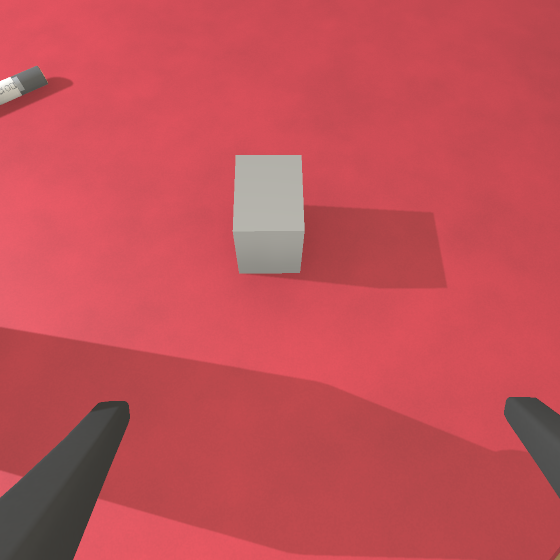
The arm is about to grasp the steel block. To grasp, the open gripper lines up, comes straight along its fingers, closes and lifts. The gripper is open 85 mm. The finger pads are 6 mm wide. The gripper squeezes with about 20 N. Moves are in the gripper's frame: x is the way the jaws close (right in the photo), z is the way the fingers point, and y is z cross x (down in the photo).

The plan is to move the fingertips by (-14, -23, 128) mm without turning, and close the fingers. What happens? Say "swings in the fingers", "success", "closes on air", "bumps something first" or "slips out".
success

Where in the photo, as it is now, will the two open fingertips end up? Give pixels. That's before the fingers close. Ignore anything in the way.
(173, 208) and (354, 207)

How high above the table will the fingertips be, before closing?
12 mm

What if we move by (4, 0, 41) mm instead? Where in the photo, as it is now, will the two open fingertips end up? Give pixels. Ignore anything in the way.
(179, 331) and (453, 329)

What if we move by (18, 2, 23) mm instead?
(219, 364) and (527, 361)
